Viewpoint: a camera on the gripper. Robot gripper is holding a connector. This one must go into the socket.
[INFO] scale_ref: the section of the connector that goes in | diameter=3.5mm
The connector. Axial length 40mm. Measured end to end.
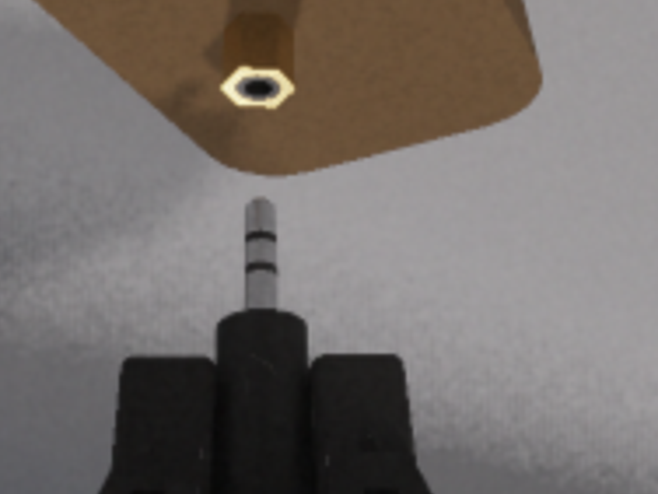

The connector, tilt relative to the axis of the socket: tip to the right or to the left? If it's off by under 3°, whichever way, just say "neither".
neither

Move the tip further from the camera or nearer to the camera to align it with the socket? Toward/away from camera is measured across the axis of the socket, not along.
further

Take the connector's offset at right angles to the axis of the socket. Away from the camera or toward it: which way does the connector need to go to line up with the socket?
away

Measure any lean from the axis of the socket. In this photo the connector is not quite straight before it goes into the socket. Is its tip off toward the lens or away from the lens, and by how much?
Away from the lens, 3°

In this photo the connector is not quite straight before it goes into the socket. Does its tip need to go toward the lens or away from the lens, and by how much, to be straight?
Toward the lens, 3°

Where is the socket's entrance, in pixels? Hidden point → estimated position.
[258, 88]

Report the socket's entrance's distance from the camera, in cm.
12.0 cm

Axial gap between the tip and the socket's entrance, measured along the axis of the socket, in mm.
18 mm
